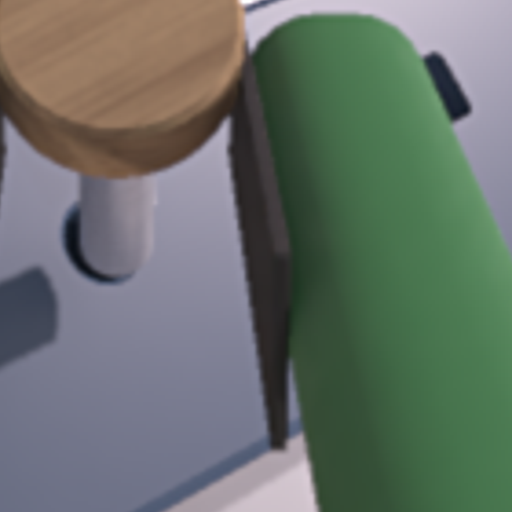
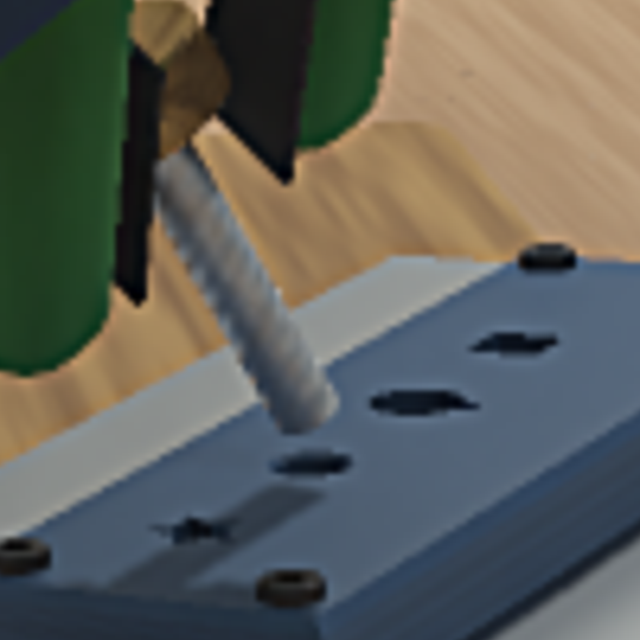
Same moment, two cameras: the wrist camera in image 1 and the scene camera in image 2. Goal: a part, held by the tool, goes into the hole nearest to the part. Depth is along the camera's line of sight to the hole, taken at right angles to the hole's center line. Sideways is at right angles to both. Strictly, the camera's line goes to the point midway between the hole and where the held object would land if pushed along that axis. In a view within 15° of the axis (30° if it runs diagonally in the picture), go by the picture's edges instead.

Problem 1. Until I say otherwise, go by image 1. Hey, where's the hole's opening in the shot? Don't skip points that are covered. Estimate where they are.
(101, 240)

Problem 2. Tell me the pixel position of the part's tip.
(117, 241)

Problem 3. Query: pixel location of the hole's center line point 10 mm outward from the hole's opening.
(160, 199)

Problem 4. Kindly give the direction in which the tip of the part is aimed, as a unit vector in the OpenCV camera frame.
[0.00, 0.55, 0.84]

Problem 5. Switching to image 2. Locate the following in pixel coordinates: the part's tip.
(308, 414)

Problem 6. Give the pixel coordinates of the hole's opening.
(310, 464)

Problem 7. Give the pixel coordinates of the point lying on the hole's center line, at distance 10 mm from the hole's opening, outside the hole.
(306, 352)

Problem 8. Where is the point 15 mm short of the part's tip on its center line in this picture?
(231, 279)

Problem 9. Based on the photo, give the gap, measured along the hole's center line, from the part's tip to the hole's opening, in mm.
5.2

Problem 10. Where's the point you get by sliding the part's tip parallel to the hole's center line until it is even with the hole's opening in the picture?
(310, 472)

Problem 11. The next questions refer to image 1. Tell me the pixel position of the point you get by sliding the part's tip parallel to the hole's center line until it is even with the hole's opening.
(86, 262)

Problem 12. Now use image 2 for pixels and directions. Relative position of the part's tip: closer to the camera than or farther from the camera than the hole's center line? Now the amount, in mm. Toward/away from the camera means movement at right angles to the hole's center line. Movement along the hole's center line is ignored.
2.6 mm closer

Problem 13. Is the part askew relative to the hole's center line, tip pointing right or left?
Right

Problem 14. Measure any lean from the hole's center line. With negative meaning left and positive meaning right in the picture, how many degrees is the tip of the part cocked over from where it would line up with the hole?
24°

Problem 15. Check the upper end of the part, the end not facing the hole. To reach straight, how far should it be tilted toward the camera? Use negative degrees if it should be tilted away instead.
-16°

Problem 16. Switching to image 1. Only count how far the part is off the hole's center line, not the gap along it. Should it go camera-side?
No.

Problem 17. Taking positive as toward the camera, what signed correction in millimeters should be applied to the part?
-2.4 mm

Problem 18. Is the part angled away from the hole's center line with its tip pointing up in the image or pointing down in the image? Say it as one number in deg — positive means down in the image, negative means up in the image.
18
